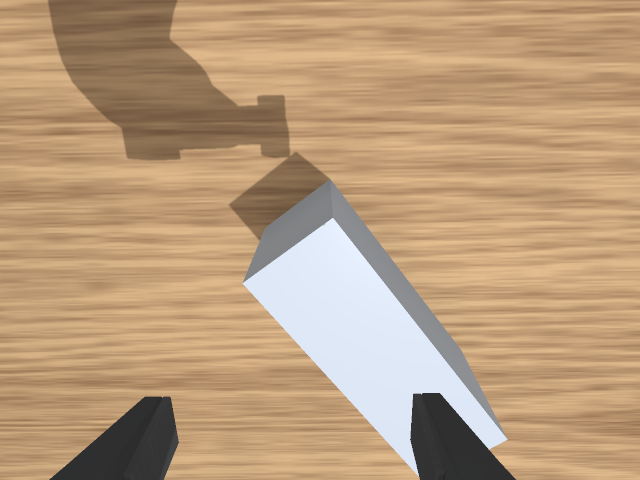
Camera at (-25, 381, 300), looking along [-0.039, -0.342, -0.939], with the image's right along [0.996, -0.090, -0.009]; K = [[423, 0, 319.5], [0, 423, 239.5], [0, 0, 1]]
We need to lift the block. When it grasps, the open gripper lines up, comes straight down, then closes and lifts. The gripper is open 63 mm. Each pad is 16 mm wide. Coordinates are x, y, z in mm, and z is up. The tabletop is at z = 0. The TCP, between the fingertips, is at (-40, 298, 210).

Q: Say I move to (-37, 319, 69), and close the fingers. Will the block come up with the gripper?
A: No.
